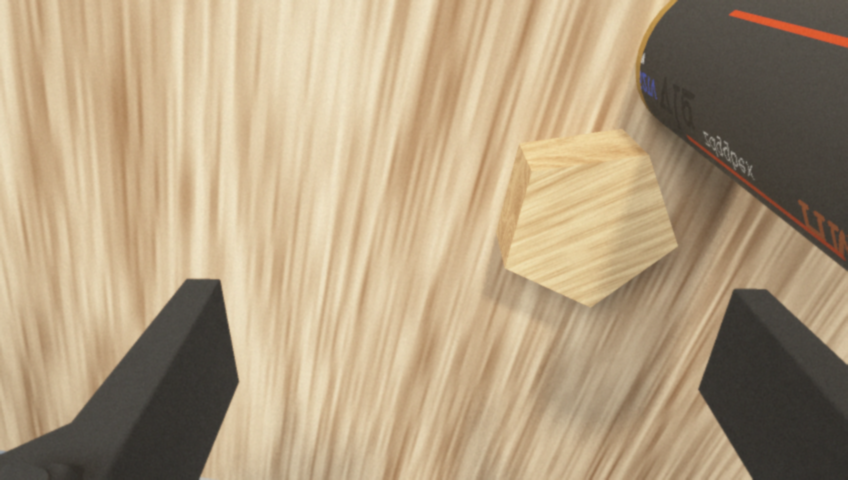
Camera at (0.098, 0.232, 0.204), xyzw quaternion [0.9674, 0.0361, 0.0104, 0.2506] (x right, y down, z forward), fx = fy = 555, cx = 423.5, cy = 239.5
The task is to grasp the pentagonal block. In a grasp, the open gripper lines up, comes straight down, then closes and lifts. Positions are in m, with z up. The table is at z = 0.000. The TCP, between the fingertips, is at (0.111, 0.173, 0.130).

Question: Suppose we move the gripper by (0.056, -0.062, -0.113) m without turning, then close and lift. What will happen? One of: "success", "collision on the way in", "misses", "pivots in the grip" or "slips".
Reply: slips

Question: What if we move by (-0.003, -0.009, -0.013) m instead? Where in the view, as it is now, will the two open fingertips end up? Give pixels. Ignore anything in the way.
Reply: (238, 327) and (655, 334)

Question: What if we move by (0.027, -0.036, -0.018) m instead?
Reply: (388, 416) and (743, 421)
